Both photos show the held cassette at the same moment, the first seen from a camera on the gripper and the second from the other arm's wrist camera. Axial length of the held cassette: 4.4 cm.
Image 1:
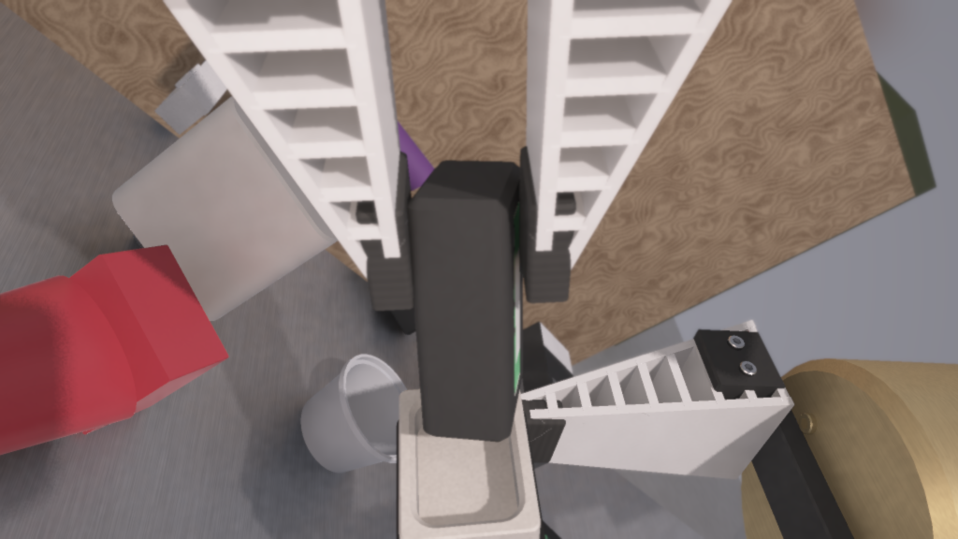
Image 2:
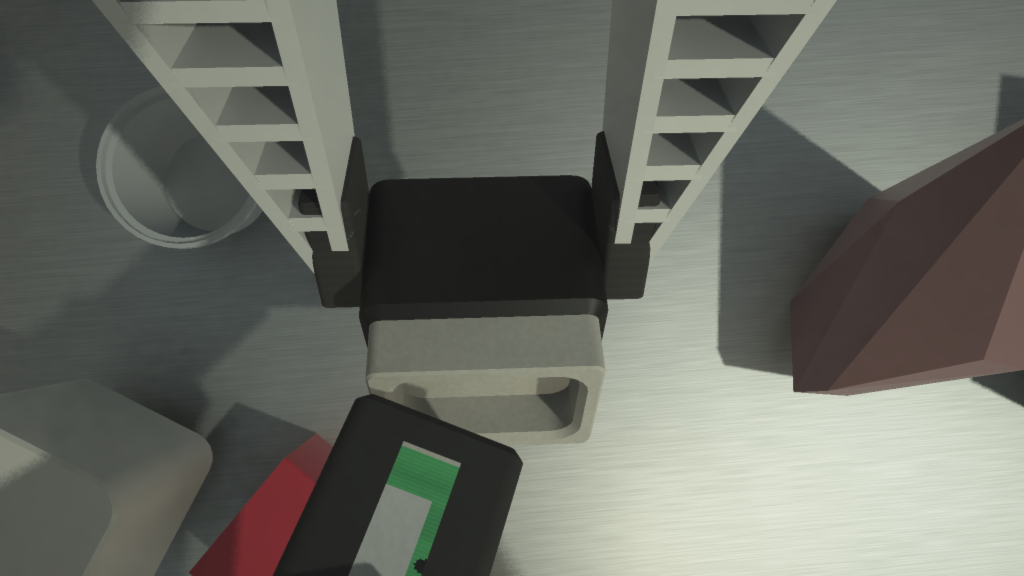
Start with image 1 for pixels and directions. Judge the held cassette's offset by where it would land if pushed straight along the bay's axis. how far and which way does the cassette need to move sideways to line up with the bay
3 mm left

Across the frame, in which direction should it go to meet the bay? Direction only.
left

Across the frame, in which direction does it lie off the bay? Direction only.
right

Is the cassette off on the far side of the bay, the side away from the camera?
Yes

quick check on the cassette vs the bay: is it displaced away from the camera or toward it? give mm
away from the camera, 7 mm

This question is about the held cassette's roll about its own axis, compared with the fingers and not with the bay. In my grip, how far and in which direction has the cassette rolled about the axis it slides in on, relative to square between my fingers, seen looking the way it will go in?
11° clockwise

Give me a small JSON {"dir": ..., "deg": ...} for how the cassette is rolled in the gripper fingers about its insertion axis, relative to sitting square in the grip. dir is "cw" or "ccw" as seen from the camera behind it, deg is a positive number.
{"dir": "cw", "deg": 11}

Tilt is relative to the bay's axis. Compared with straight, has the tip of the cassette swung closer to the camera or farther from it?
closer

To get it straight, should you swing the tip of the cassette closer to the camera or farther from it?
farther

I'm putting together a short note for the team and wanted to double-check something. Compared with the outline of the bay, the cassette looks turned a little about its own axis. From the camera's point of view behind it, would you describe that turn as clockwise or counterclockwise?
Clockwise
